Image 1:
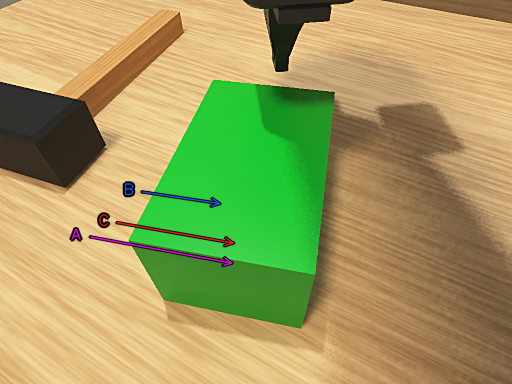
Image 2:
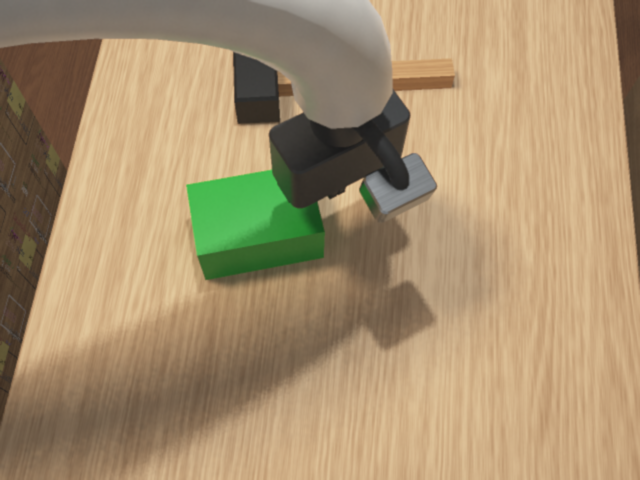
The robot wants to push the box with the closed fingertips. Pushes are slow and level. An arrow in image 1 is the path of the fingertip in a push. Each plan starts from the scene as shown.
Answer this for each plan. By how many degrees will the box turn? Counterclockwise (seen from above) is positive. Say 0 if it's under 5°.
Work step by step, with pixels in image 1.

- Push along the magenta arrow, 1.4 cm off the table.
Center of mass: [252, 191]
Path: [90, 236] to [231, 263]
Looking along the push, its line passes 3.6 cm right of the center of mass.
Pushing on the right turns it counterclockwise.
Answer: 29

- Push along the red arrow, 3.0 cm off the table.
Center of mass: [252, 191]
Path: [116, 222] to [233, 243]
Looking along the push, its line passes 3.3 cm right of the center of mass.
Pushing on the right turns it counterclockwise.
Answer: 30
